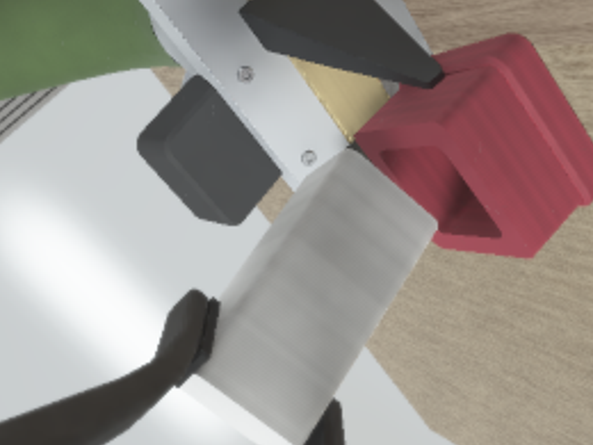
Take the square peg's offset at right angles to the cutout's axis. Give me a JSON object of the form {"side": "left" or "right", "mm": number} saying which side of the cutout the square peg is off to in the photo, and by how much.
{"side": "left", "mm": 9}
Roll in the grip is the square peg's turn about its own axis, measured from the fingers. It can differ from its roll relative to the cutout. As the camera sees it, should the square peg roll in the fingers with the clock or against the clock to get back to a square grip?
with the clock
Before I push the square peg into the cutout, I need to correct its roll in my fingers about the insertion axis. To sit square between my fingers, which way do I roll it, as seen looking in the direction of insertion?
Clockwise
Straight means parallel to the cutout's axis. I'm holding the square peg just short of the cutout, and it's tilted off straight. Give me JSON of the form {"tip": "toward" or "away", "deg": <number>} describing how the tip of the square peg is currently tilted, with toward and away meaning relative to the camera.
{"tip": "away", "deg": 7.0}
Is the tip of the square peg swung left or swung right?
It's swung left.
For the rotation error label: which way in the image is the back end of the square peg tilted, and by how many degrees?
Right, 9.5°
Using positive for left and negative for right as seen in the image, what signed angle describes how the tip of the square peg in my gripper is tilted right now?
9.5°
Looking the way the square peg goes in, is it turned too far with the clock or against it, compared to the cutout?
Against it
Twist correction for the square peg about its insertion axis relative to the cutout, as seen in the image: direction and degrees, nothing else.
clockwise 10.8°
